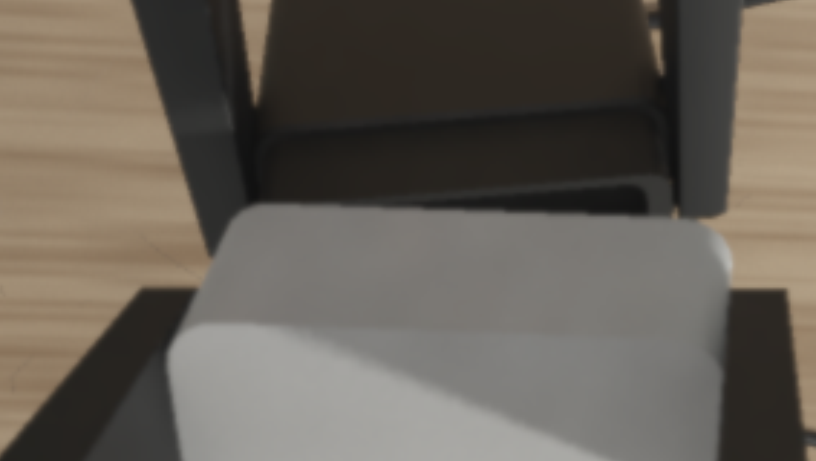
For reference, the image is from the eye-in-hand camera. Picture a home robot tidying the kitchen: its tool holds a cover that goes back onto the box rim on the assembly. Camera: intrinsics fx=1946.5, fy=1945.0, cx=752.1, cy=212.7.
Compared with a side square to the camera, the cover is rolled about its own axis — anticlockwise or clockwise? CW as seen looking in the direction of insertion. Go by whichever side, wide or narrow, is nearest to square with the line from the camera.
anticlockwise
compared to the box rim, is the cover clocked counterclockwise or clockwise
clockwise
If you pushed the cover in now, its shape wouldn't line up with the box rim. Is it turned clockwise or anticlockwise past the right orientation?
It's turned clockwise past it.
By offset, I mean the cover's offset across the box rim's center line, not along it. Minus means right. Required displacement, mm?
1 mm
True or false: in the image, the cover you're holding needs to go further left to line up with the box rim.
True
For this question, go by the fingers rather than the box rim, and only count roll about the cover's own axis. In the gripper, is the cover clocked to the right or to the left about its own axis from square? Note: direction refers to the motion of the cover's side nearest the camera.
right
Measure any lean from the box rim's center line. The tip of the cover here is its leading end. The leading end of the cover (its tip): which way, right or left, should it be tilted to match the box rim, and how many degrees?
Left, 10°
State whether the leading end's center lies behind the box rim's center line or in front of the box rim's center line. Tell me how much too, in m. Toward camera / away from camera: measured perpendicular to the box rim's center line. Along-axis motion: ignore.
0.005 m in front
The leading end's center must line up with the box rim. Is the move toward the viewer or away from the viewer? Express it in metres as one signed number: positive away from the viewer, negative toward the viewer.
0.005
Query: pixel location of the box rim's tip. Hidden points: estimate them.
(471, 250)
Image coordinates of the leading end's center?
(481, 298)
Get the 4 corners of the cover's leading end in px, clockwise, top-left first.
(220, 200), (733, 218), (728, 391), (243, 374)
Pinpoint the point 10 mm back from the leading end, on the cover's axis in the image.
(465, 361)
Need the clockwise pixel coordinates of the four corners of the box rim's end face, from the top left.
(253, 208), (671, 173), (675, 290), (273, 327)
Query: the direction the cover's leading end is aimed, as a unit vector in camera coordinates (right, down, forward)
[0.02, -0.52, 0.85]
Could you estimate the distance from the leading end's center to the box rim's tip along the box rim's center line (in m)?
0.017
